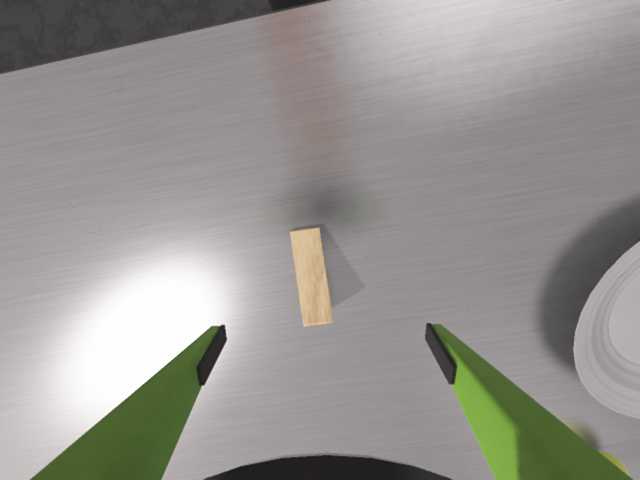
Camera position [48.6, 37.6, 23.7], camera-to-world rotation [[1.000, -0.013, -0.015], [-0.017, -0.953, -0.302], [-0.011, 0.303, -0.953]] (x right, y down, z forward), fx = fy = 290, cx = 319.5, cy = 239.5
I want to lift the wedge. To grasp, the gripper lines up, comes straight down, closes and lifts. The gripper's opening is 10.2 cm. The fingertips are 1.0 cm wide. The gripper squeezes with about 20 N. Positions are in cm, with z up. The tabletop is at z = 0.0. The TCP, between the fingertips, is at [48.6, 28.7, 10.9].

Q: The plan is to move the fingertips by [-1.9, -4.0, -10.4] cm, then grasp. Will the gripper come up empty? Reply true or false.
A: false

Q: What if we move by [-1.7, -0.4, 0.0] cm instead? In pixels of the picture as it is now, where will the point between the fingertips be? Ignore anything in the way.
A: [291, 337]

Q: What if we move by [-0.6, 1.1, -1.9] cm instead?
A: [314, 295]

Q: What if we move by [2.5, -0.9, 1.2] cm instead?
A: [376, 362]

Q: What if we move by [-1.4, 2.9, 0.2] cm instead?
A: [295, 282]

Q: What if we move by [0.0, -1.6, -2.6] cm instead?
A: [325, 327]

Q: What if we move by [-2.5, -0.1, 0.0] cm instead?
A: [276, 333]

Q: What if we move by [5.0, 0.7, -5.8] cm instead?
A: [396, 271]

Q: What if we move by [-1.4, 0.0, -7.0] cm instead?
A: [306, 274]
